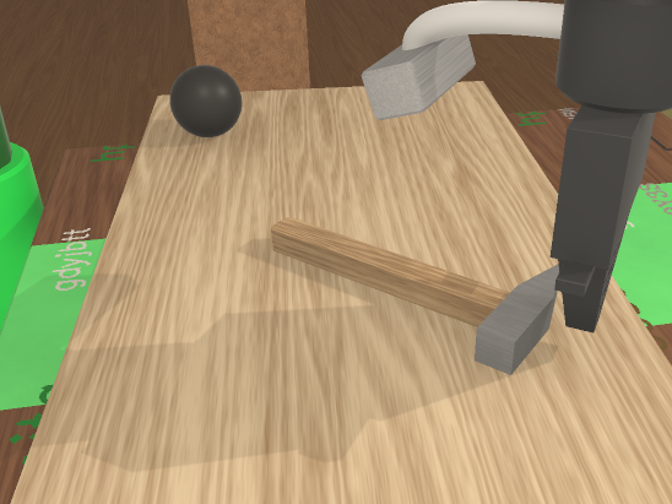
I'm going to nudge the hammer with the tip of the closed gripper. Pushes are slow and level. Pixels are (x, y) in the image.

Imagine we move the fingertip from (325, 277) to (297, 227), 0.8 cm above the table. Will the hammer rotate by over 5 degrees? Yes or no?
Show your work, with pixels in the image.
In the image, it goes mostly up.
The center of mass is at (504, 313).
The push's line passes left of the center of mass.
Pushing up, left of the center of mass, turns it clockwise.
Answer: Yes
